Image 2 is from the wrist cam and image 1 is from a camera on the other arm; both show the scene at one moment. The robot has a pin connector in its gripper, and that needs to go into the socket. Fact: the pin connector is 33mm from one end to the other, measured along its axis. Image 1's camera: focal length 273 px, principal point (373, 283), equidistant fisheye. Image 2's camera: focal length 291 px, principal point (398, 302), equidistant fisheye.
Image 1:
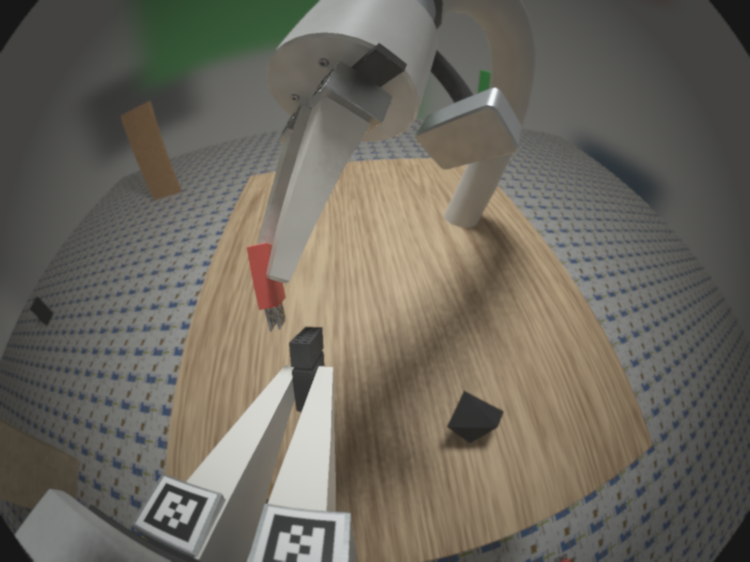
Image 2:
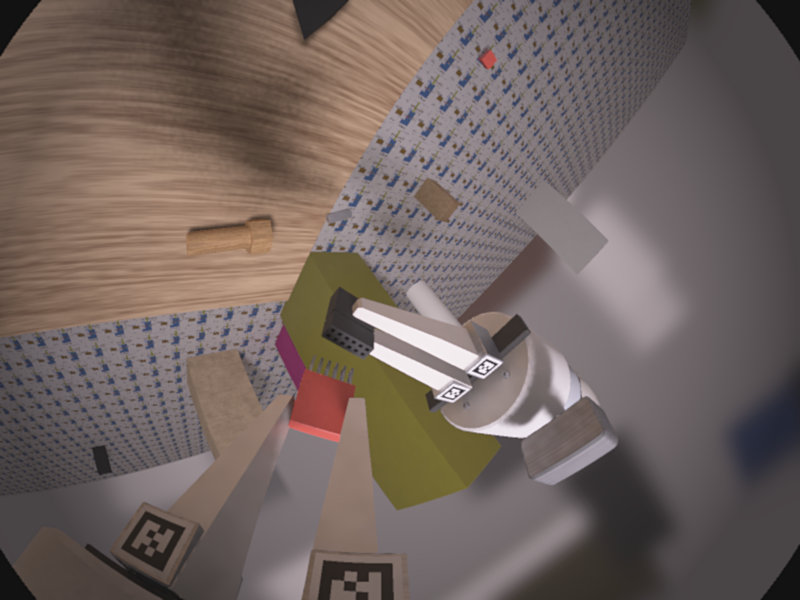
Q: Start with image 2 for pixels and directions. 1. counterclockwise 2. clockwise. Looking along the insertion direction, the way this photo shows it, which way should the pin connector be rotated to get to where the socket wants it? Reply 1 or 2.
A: 2

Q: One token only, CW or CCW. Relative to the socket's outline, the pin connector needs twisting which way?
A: CW

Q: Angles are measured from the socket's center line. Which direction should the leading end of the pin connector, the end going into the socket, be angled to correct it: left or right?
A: left

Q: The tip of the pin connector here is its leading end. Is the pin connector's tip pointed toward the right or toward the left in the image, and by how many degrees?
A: Toward the right, 5°

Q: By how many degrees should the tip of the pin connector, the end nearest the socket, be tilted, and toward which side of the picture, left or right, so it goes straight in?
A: 5° to the left

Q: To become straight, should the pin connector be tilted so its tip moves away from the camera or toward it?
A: It should be tilted so its tip moves away from the camera.

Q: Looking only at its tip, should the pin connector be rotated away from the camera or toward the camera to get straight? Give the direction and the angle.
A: Away from the camera, 9°

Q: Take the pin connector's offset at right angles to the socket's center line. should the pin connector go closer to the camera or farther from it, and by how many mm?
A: closer to the camera, 11.0 mm

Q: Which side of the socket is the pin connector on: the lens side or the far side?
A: the far side

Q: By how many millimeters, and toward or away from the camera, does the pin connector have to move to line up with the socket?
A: 11.0 mm toward the camera.

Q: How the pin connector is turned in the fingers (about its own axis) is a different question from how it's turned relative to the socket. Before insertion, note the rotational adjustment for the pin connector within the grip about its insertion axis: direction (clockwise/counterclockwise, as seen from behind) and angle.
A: Counterclockwise, 23°

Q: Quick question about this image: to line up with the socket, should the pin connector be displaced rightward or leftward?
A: It should be displaced rightward.

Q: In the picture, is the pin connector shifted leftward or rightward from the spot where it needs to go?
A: It's shifted leftward.
